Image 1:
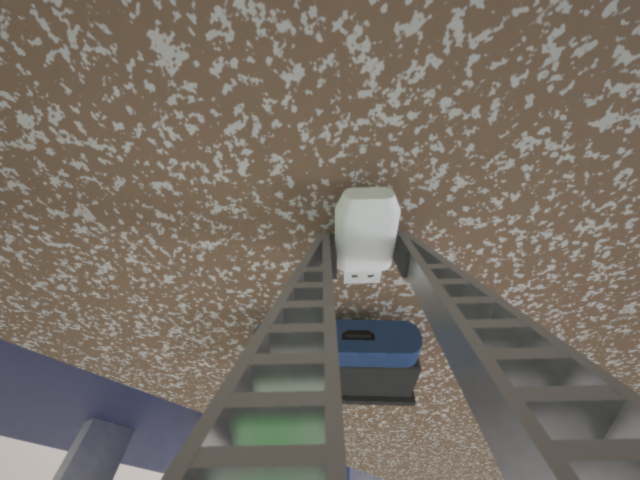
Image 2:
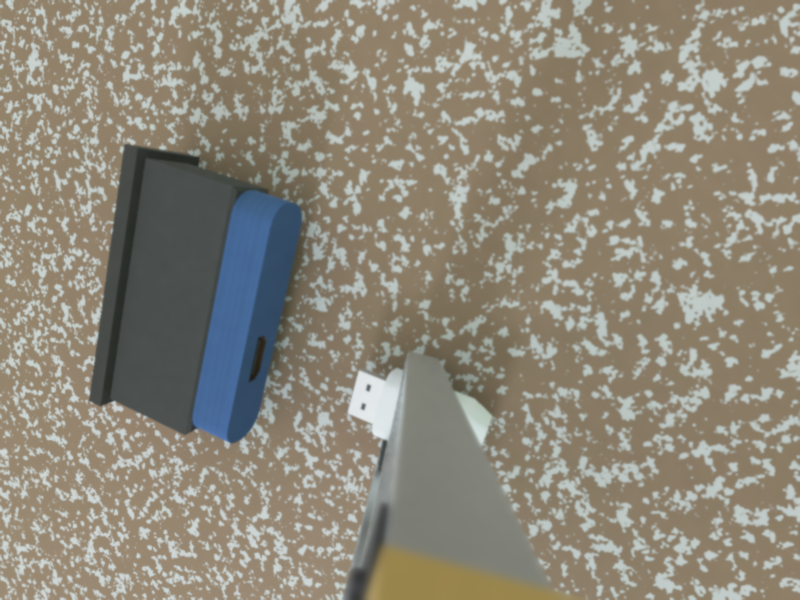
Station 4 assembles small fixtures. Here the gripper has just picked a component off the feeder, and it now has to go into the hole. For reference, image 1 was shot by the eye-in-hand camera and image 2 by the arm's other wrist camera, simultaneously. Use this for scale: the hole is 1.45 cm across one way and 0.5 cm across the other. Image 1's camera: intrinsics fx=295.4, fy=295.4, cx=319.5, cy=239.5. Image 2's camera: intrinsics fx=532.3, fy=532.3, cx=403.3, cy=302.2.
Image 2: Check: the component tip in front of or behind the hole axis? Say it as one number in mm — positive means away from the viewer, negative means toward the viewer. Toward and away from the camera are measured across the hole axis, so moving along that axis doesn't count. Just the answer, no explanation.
5.9
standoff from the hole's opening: 29.7 mm
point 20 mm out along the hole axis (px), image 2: (316, 382)
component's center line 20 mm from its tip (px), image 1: (364, 240)
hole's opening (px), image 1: (358, 335)

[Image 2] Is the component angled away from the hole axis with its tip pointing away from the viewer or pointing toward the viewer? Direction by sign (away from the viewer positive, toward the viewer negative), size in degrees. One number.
-1

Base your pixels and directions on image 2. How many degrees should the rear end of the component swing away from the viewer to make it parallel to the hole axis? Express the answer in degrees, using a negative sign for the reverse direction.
-1
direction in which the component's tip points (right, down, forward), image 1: [0.03, 0.76, 0.64]
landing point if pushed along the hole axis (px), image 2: (270, 353)
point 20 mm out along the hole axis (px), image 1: (360, 307)
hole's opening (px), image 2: (258, 358)
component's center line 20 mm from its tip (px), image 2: (418, 415)
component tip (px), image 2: (355, 389)
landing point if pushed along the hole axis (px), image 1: (357, 322)
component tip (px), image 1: (361, 279)
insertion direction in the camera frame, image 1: [0.04, 0.75, 0.66]

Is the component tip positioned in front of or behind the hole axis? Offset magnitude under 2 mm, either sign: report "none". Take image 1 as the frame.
behind

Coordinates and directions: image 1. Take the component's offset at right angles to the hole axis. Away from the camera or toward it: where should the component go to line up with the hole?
Toward it
